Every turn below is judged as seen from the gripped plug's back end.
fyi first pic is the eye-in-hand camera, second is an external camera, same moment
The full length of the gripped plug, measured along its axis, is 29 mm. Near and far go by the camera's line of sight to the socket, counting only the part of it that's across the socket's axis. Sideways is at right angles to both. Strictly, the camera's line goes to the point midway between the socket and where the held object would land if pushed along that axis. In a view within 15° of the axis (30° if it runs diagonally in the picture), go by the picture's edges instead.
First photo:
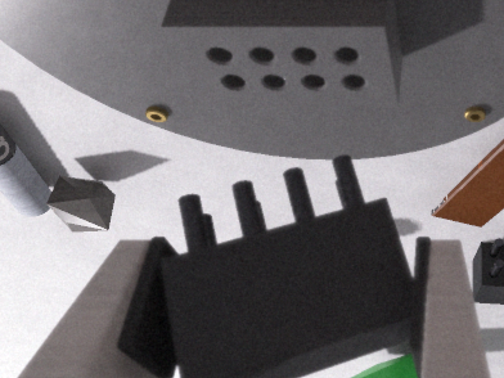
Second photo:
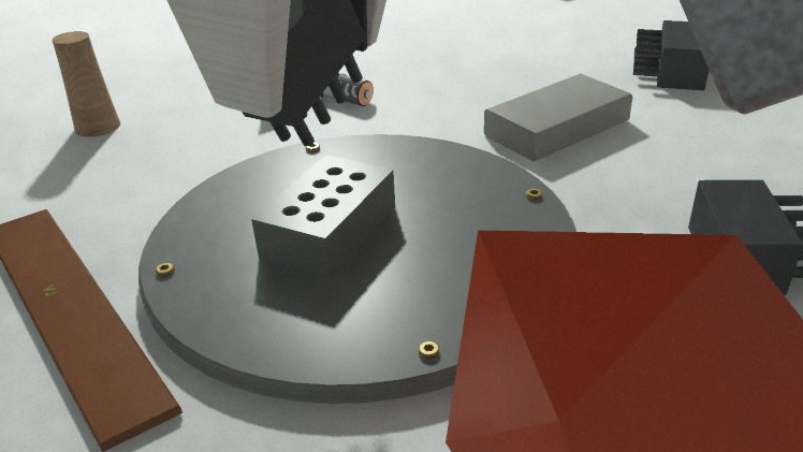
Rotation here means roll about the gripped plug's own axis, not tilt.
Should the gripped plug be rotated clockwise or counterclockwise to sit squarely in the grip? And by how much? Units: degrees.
Counterclockwise, 8°
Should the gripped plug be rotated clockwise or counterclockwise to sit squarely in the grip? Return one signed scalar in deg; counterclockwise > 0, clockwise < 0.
+8
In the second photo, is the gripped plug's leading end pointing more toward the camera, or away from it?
Away
